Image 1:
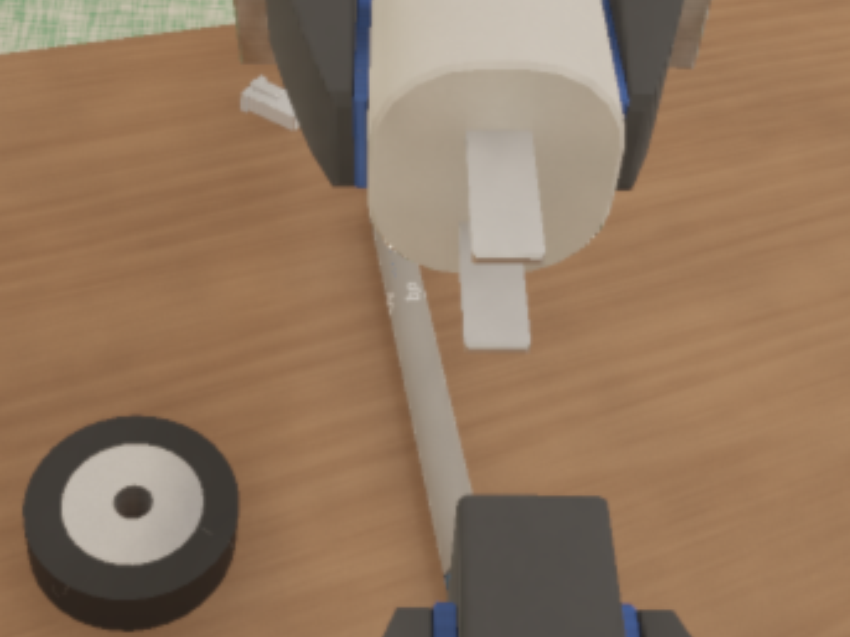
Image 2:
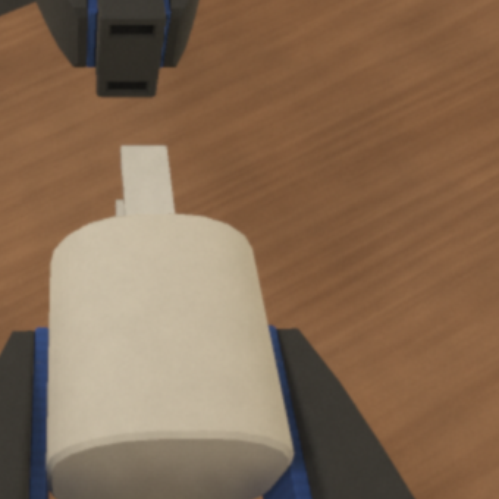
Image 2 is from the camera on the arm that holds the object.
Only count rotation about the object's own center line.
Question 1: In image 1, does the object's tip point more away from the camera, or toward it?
toward
